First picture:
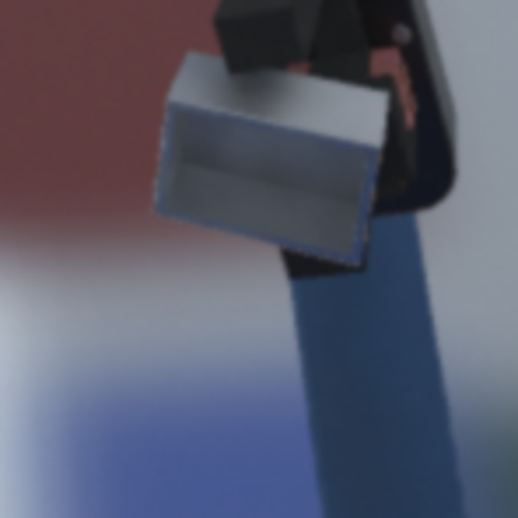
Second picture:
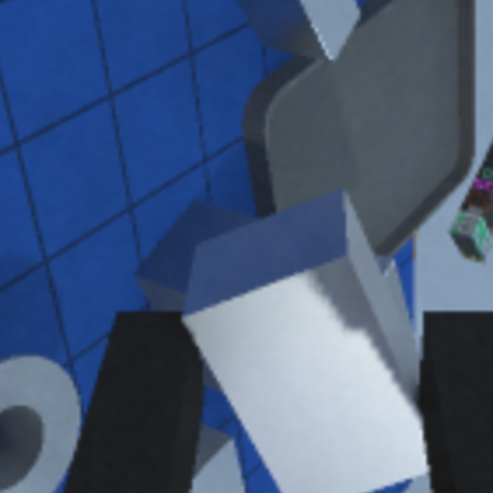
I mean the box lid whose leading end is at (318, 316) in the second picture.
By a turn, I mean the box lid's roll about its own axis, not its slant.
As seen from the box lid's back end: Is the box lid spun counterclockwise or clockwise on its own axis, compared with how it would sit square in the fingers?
Counterclockwise
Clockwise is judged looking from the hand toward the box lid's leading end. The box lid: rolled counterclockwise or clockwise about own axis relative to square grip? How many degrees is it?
Counterclockwise, 23°
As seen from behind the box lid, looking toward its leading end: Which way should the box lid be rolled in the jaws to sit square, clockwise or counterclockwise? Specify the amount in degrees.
Clockwise, 23°
